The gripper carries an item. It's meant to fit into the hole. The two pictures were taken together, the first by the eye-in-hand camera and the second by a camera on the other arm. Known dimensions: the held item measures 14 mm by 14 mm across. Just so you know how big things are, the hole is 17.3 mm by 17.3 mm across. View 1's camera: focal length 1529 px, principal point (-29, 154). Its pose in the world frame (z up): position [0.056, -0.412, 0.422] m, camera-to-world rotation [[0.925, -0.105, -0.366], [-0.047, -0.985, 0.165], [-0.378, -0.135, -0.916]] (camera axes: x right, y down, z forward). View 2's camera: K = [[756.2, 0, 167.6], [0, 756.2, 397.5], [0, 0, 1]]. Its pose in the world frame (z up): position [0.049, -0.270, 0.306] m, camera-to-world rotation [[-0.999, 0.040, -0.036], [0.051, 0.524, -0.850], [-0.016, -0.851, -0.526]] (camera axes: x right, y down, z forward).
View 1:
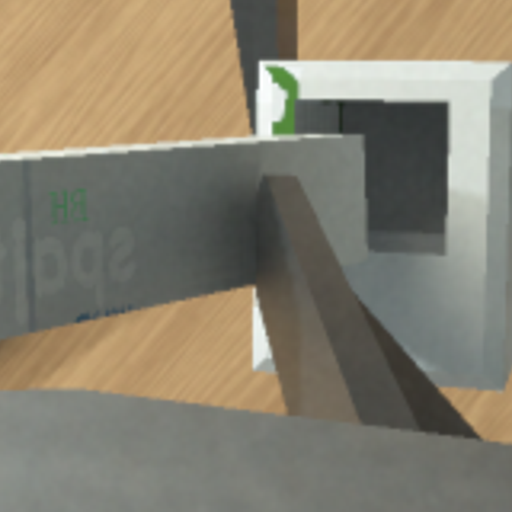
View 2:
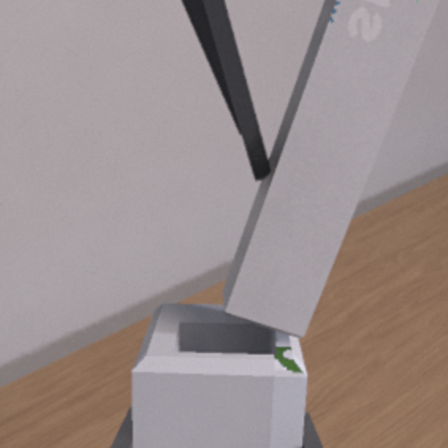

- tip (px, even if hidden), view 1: (310, 196)
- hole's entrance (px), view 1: (369, 175)
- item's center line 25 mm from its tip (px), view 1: (192, 212)
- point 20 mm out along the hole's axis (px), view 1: (339, 183)
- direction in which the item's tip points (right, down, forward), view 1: [0.65, -0.04, 0.76]
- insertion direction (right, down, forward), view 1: [0.39, -0.03, 0.92]
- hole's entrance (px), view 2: (225, 337)
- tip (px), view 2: (259, 316)
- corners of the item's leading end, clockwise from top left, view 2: (224, 296), (289, 317), (298, 338), (227, 315)
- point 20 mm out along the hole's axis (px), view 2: (229, 222)
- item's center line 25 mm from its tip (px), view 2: (312, 177)
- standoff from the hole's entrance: 3.3 mm
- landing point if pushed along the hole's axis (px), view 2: (258, 334)
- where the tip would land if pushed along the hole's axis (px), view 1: (315, 195)
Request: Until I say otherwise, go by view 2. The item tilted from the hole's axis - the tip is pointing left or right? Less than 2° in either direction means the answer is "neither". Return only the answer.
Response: left
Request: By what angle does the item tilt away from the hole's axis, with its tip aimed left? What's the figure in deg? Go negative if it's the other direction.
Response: 17
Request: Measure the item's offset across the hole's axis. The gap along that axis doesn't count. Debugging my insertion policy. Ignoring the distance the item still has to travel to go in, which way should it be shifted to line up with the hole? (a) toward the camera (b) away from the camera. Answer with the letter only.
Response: a
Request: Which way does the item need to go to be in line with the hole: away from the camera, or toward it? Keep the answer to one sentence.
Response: It needs to go toward the camera.
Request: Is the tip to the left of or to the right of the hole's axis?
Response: right
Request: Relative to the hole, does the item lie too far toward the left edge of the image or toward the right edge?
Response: It lies too far toward the right edge.
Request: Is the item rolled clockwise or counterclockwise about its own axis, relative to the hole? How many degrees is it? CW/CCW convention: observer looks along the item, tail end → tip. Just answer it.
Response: counterclockwise, 3°
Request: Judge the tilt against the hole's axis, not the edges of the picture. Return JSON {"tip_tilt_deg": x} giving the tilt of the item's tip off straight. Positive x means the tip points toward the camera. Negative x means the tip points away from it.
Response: {"tip_tilt_deg": 2}
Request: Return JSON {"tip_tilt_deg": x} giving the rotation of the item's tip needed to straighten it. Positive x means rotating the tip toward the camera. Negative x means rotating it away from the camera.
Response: {"tip_tilt_deg": -2}
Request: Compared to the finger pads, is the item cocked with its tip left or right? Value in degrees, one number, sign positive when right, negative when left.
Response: -36
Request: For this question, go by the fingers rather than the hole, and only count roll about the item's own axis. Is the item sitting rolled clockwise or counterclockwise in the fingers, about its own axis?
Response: counterclockwise
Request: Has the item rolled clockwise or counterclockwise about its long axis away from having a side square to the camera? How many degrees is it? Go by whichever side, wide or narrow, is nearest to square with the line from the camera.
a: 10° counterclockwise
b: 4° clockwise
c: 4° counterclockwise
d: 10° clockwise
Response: a
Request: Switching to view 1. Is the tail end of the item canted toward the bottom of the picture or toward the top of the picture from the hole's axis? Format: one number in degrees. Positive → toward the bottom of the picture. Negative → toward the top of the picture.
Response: 1
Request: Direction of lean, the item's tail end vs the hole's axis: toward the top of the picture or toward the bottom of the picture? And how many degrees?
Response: down, 1°
